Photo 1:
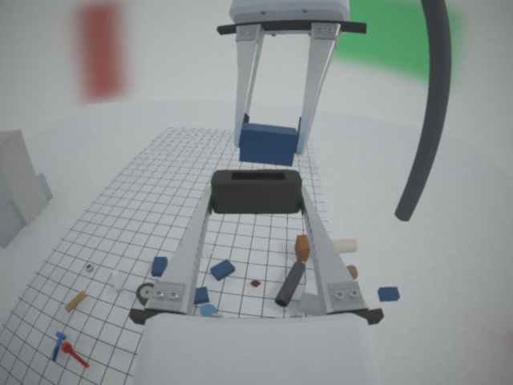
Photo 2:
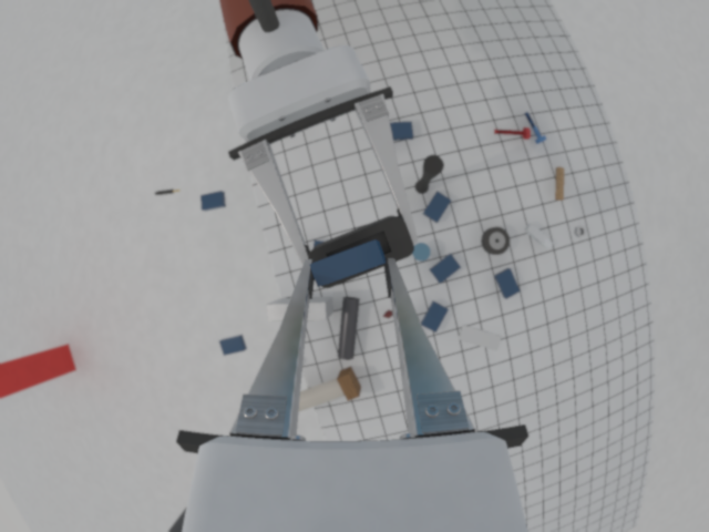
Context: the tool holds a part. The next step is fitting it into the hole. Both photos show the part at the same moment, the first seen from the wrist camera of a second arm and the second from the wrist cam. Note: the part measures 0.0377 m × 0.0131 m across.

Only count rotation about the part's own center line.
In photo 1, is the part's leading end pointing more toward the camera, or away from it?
away

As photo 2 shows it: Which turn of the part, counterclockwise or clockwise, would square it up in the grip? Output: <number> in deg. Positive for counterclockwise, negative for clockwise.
-19
